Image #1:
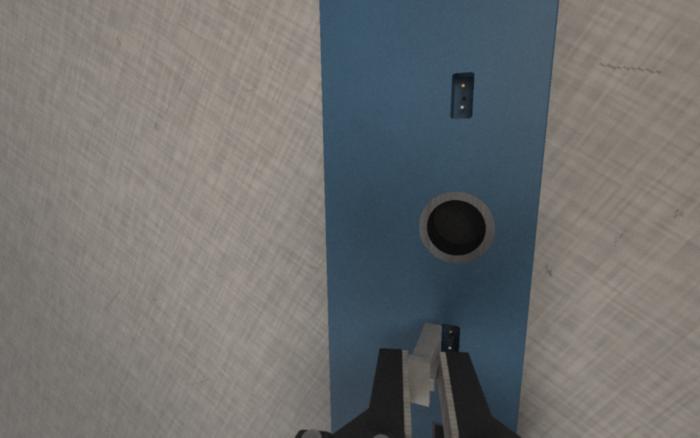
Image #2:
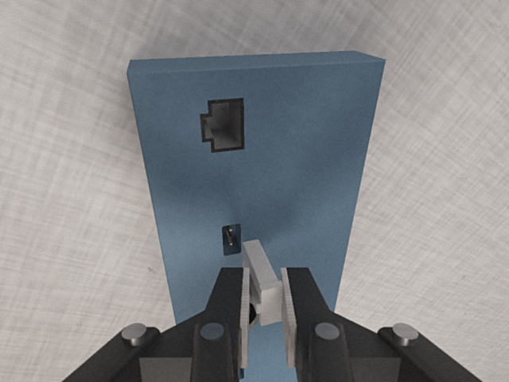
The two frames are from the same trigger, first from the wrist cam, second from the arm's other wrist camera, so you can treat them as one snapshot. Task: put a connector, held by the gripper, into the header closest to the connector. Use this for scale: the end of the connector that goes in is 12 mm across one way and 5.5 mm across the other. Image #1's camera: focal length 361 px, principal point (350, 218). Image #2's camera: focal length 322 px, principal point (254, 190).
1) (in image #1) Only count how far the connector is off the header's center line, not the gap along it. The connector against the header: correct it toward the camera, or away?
away

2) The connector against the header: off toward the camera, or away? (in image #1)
toward the camera

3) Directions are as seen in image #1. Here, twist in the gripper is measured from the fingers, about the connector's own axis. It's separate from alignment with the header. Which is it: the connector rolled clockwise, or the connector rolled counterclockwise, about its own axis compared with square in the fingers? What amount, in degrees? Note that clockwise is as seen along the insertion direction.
0 deg

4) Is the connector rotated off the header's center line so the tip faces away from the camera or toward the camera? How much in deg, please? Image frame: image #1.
2 deg toward

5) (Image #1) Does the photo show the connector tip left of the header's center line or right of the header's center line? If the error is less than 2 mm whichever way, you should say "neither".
left

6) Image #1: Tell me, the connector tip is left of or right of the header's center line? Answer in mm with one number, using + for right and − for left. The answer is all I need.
-5.3
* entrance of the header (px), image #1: (449, 342)
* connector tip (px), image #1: (432, 340)
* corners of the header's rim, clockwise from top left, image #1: (441, 323), (460, 326), (458, 361), (439, 357)
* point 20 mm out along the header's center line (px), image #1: (441, 378)
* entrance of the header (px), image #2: (231, 240)
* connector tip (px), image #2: (250, 254)
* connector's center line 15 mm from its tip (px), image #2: (264, 288)
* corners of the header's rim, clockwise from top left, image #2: (221, 226), (240, 223), (241, 252), (223, 256)
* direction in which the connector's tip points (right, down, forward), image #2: [-0.28, -0.47, 0.84]
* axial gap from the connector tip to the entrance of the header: 5.5 mm
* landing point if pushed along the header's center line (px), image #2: (246, 244)
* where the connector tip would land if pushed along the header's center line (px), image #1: (435, 331)
